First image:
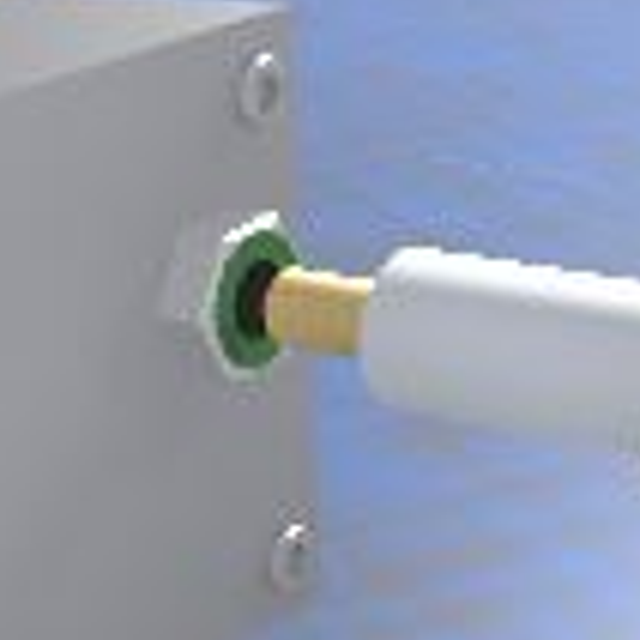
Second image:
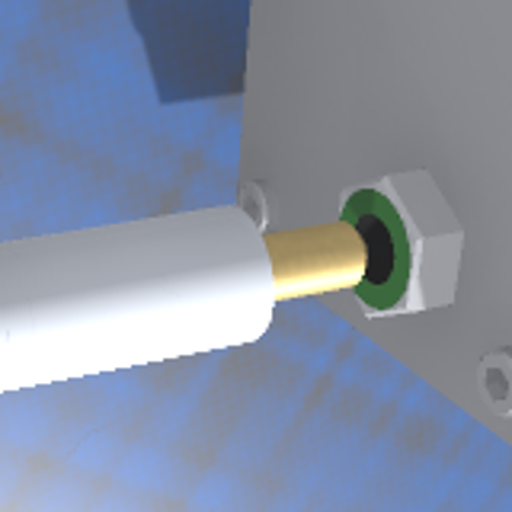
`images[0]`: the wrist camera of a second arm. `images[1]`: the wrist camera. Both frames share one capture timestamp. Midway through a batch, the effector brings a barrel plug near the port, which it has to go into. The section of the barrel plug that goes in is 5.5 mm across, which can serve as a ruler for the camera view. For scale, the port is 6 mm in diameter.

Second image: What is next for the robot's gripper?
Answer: It's lined up and straight, so guide it straight in.
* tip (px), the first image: (278, 304)
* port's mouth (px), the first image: (258, 300)
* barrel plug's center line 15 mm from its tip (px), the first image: (453, 335)
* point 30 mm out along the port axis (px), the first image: (623, 364)
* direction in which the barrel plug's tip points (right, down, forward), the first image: [-0.80, -0.13, 0.59]
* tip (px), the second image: (353, 252)
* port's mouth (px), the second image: (373, 249)
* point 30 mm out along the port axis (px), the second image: (41, 311)
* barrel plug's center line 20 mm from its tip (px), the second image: (136, 292)
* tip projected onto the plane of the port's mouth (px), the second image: (372, 248)
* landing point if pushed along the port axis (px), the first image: (258, 301)
